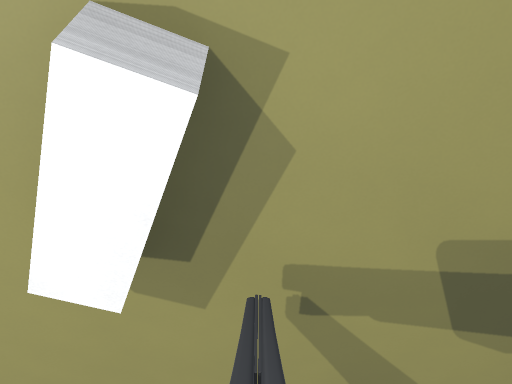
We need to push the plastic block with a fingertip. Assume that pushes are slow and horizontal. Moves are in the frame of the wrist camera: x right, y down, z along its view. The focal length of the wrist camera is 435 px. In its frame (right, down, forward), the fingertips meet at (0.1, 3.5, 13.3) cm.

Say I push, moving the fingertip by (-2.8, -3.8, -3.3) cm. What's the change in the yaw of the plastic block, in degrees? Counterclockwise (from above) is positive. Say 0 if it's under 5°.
18

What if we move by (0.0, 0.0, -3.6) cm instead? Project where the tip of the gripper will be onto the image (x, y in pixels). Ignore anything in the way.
(259, 350)
